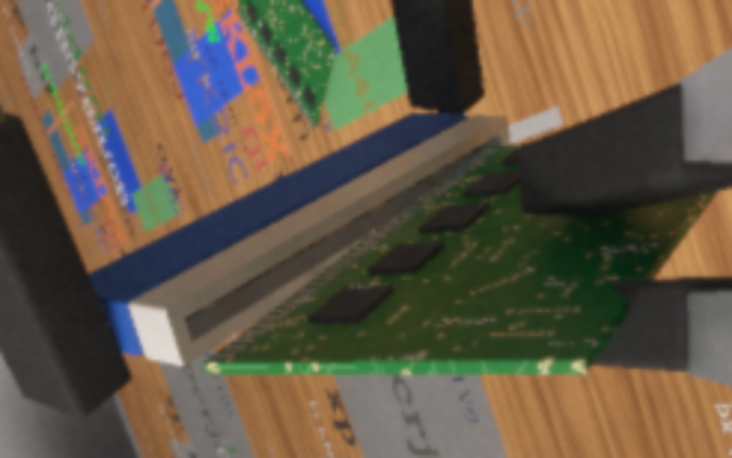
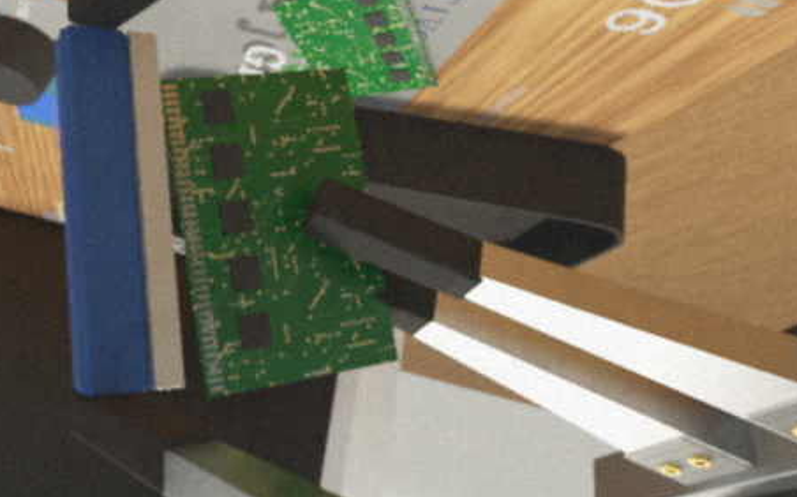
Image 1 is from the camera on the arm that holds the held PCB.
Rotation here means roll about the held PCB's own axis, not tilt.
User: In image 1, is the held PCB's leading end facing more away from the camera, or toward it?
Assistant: Away
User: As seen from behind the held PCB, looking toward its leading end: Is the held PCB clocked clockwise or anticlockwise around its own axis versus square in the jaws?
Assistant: Anticlockwise
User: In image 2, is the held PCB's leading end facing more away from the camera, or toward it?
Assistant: Toward
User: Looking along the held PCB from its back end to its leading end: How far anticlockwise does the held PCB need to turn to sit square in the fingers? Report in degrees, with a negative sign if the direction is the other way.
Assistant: -27
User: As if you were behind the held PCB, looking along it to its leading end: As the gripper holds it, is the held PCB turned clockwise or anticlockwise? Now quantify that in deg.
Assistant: 27° anticlockwise
